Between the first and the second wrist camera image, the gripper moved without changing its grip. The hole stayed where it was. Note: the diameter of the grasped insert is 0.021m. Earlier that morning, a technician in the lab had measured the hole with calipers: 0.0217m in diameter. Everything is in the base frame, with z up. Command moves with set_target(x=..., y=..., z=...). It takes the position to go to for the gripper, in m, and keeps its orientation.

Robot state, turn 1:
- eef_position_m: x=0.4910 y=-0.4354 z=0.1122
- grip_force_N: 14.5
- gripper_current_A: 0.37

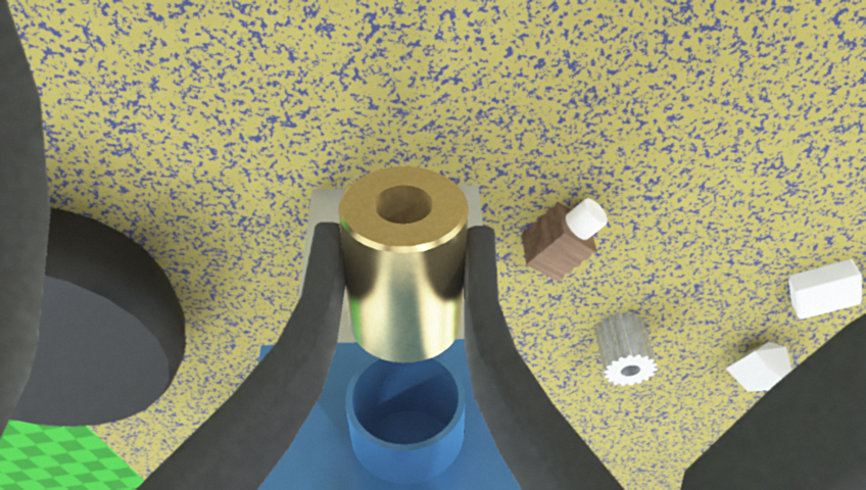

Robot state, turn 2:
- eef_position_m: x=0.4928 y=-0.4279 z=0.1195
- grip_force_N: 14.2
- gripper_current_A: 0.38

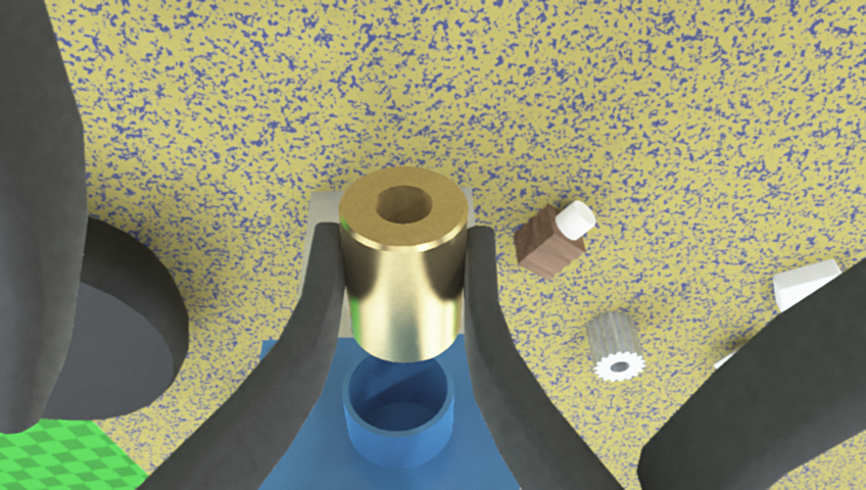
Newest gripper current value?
0.38 A
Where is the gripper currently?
x=0.4928 y=-0.4279 z=0.1195
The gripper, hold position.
set_target(x=0.4928, y=-0.4279, z=0.1195)
